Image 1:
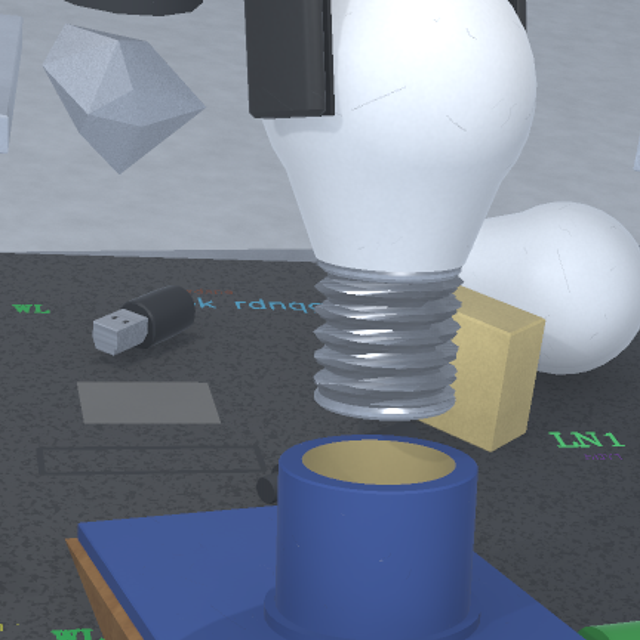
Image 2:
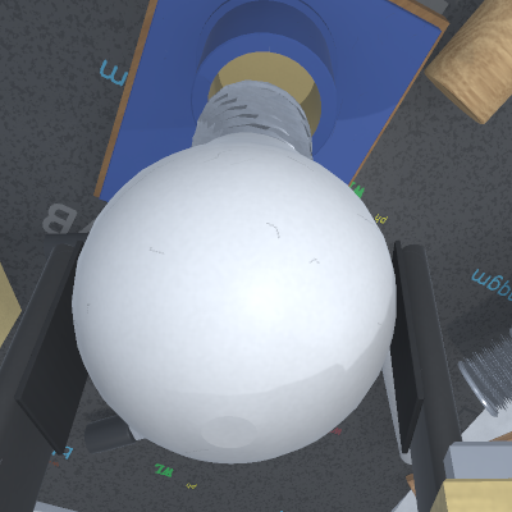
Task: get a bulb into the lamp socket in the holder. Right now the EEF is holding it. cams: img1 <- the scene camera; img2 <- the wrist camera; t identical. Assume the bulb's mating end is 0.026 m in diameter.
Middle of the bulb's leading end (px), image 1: [384, 402]
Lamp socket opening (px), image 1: [379, 461]
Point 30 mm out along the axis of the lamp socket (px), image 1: [386, 296]
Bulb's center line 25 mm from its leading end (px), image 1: [390, 264]
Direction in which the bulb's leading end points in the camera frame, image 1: [-0.06, 0.96, 0.27]
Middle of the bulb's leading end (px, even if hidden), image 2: [254, 132]
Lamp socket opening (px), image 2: [264, 108]
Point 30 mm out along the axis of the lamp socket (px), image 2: [261, 172]
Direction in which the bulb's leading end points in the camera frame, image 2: [-0.05, -0.63, 0.77]
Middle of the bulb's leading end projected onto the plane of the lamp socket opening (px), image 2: [256, 113]
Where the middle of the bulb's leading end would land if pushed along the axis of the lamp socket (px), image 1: [382, 457]
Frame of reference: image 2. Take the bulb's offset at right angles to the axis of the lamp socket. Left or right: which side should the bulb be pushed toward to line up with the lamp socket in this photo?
right
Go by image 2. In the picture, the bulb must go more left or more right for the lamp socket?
More right
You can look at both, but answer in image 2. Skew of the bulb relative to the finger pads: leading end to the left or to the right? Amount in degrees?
2 degrees left
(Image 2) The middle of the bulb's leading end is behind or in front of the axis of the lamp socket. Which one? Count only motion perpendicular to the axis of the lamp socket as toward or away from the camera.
Behind
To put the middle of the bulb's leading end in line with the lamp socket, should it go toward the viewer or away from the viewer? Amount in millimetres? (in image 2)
1.5 mm toward
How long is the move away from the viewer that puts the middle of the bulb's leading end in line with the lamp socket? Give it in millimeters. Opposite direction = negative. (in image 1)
-2.4
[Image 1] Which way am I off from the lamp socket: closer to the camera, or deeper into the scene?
Deeper into the scene.
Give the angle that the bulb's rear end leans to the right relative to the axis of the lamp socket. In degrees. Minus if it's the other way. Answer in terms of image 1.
0
